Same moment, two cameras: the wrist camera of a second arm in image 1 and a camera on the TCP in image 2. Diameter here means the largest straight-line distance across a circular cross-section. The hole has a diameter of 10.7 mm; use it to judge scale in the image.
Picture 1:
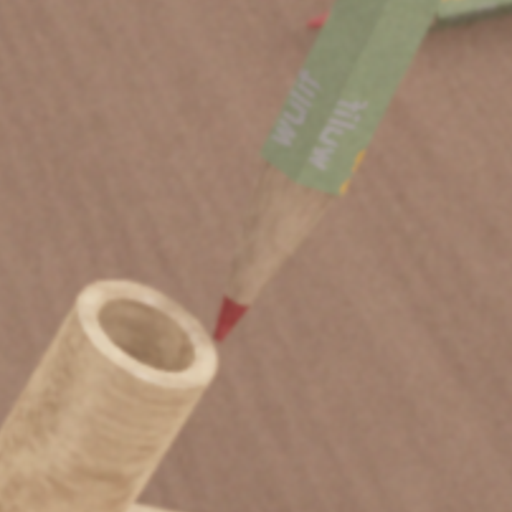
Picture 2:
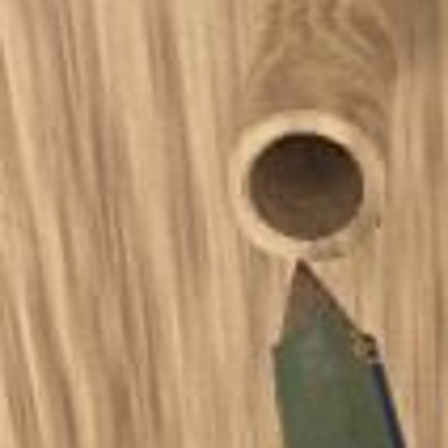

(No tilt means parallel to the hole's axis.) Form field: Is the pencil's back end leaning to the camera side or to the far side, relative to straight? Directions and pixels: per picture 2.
The back end leans 2° to the camera side.
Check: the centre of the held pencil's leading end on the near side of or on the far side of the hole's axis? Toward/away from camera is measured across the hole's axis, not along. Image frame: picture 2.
Far side
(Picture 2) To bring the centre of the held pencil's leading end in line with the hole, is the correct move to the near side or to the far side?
Near side
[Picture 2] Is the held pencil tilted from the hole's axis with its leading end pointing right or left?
Left
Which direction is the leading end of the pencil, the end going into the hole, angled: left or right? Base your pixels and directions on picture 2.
left
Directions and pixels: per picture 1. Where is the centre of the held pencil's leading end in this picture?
[217, 339]
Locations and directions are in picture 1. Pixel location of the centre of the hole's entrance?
[149, 330]
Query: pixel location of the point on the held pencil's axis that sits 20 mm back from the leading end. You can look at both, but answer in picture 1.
[304, 166]
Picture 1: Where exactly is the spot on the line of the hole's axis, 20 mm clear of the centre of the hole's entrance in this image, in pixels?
[243, 175]
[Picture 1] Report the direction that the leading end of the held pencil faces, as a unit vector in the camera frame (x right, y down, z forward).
[-0.42, 0.85, 0.32]
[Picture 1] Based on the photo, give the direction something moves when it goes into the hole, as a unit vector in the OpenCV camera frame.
[-0.46, 0.76, 0.46]
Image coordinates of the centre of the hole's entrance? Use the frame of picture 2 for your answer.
[305, 190]
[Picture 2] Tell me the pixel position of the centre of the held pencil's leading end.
[300, 263]
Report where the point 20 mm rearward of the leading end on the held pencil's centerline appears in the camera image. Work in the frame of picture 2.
[325, 369]
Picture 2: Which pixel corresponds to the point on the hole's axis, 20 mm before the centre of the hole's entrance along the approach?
[290, 291]
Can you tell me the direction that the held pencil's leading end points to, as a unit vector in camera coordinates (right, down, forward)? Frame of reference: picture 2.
[-0.14, -0.55, 0.82]
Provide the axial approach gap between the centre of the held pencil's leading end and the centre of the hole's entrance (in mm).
1.6
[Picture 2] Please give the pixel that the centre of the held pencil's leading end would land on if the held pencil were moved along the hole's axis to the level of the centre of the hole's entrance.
[301, 256]
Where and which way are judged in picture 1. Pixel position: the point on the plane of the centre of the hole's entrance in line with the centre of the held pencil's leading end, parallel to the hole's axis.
[209, 351]
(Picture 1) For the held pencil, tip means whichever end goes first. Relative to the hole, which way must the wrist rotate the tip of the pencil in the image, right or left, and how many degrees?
Left, 5 degrees
